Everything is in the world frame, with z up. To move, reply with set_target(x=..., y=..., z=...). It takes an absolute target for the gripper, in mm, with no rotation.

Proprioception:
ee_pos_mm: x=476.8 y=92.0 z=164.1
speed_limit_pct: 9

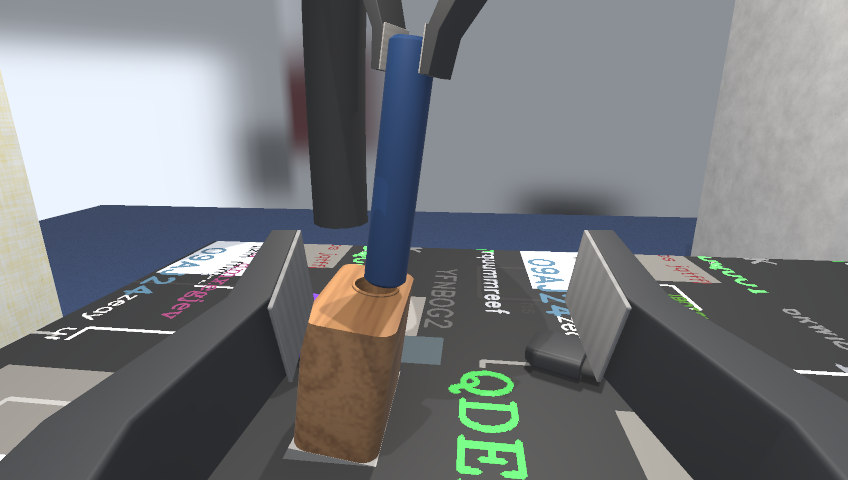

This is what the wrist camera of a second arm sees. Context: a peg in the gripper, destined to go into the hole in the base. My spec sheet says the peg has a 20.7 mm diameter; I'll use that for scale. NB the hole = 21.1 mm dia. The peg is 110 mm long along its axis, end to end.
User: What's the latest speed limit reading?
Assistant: 9%
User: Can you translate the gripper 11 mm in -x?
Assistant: set_target(x=465.8, y=92.0, z=164.1)
